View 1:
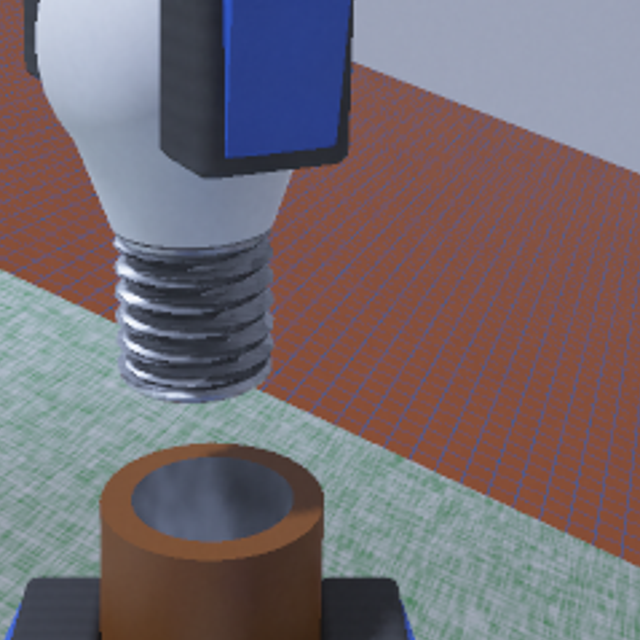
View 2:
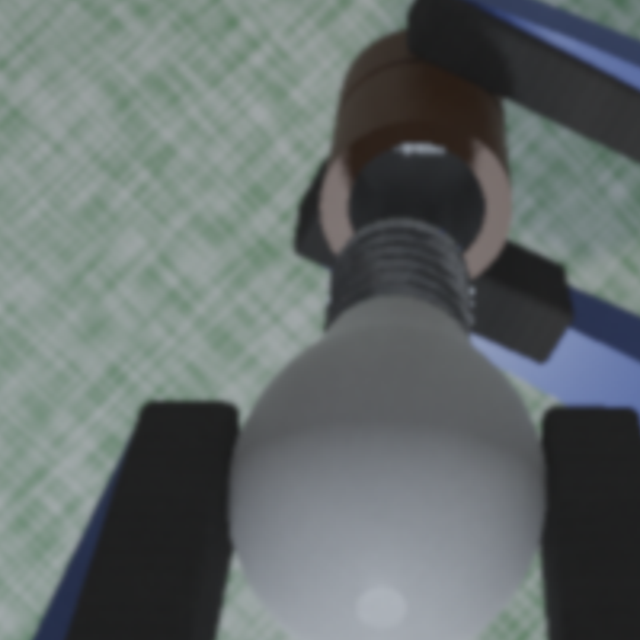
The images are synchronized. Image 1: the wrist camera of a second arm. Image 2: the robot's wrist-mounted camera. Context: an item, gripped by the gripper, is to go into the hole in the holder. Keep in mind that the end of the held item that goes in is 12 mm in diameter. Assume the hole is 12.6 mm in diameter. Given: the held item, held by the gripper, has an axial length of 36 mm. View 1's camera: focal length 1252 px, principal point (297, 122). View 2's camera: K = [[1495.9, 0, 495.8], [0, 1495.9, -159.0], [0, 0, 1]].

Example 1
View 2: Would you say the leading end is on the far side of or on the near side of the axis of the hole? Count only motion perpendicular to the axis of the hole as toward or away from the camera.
Far side

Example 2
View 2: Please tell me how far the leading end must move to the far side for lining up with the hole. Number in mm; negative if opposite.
-1.0

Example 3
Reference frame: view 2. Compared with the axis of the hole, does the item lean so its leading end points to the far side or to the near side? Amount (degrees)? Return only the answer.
2° to the near side

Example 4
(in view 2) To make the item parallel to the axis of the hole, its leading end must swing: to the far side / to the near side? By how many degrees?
2° to the far side

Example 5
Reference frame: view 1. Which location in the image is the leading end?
(196, 370)

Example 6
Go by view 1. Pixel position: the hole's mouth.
(212, 496)

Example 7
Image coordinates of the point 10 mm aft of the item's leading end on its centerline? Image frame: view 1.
(193, 245)

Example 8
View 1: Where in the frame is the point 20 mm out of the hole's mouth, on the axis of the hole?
(215, 250)

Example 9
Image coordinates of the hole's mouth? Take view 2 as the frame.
(416, 208)

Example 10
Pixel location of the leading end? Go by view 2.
(400, 278)

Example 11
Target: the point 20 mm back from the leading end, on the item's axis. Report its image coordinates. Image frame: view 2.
(391, 435)

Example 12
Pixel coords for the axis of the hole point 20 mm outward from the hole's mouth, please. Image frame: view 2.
(411, 334)

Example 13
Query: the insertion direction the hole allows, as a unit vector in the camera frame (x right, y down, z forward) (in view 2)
[-0.03, -0.25, 0.97]

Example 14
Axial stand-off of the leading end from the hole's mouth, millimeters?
10.2 mm

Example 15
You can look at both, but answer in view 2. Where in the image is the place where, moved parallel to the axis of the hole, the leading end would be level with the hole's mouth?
(404, 218)

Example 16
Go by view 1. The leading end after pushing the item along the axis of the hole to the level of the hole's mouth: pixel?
(195, 492)

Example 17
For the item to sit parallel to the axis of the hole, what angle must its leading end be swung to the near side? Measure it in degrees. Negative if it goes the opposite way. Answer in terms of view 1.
1

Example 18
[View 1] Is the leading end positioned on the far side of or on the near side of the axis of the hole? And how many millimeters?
0.6 mm to the far side

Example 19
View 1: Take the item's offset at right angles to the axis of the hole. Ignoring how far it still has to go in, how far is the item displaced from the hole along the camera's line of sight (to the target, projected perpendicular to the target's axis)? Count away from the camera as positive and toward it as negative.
+0.6 mm
